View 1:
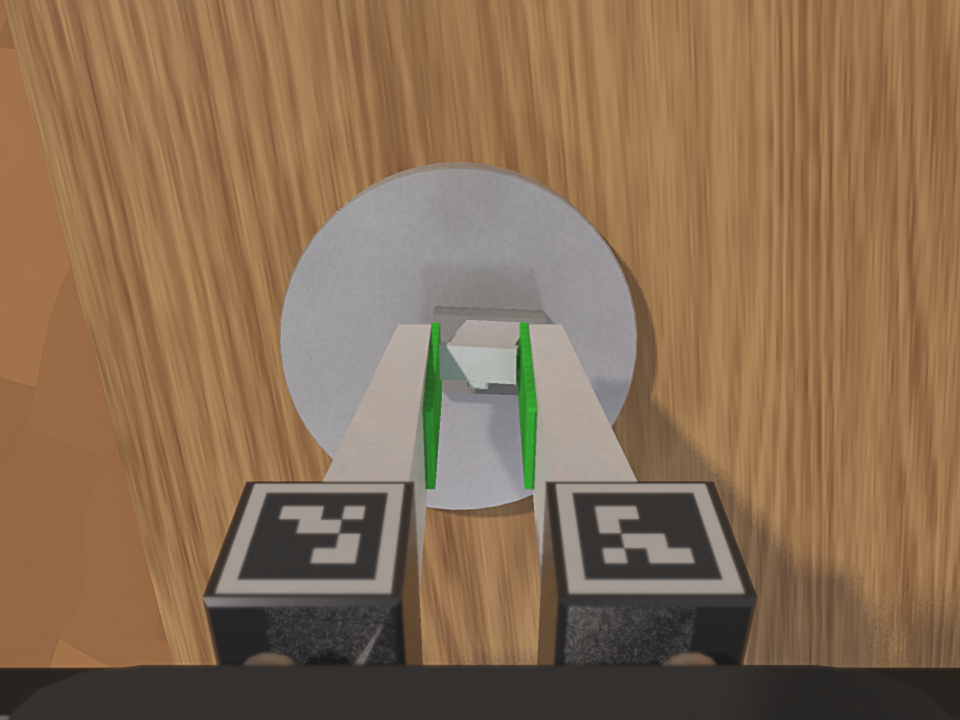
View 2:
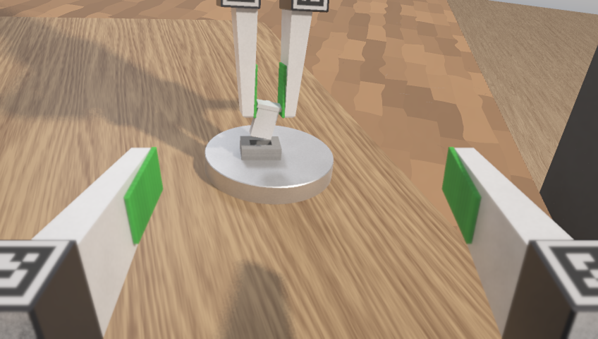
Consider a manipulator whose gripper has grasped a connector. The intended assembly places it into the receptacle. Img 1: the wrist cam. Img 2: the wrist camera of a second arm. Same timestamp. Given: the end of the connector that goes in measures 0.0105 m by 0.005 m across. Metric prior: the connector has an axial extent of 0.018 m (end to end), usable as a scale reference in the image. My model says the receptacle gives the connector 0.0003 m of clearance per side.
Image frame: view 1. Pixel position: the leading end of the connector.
[497, 335]

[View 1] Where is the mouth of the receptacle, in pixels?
[487, 356]

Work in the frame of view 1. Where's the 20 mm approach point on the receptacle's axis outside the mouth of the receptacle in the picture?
[488, 393]

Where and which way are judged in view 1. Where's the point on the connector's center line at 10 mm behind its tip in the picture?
[486, 350]

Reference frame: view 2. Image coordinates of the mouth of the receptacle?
[260, 142]

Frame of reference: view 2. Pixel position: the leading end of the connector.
[259, 135]

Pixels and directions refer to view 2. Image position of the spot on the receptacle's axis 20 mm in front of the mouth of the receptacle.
[262, 106]

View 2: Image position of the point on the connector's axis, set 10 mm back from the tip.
[265, 117]

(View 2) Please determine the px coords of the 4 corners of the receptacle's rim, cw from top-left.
[249, 139], [270, 140], [272, 145], [250, 145]

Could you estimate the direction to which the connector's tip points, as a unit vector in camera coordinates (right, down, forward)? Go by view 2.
[-0.29, 0.84, 0.46]

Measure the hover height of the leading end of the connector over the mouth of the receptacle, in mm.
6.9

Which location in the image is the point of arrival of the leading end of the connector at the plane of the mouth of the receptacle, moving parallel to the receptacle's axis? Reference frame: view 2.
[259, 148]

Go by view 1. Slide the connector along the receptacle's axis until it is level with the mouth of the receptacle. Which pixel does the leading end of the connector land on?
[496, 324]

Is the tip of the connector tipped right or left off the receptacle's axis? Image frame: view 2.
Left

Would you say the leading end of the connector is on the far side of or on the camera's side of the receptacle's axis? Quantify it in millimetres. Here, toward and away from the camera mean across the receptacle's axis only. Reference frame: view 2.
6.1 mm to the camera's side

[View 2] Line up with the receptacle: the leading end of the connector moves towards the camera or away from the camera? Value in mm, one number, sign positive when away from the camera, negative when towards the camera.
6.1

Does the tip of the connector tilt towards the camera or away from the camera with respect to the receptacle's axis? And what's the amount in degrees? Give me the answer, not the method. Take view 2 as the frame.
0.8° towards

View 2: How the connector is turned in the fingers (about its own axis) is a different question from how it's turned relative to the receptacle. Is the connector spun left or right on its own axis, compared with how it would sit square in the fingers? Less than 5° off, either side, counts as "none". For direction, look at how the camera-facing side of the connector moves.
none

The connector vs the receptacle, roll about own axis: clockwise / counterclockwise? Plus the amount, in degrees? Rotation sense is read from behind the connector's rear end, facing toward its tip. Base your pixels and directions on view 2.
2.4° counterclockwise

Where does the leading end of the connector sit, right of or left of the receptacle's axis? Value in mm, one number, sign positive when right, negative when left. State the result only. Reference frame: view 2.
-0.6

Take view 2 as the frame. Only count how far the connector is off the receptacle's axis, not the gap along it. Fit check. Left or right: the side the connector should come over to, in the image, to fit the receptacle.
Right
